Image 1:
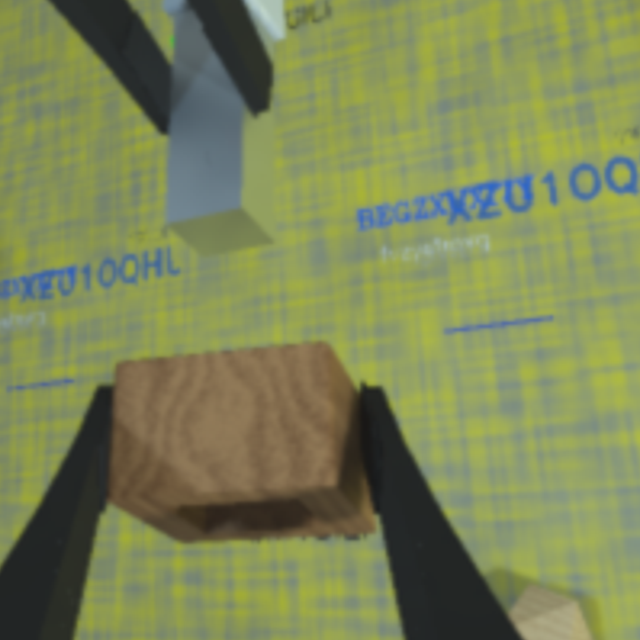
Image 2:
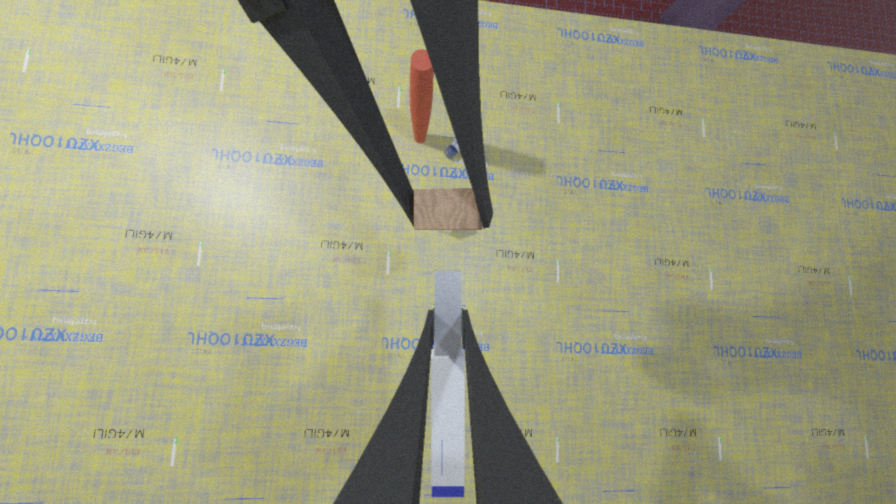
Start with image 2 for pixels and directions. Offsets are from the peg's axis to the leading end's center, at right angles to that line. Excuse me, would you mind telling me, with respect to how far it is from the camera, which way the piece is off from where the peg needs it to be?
Too far from the camera
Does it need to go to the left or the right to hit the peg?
left
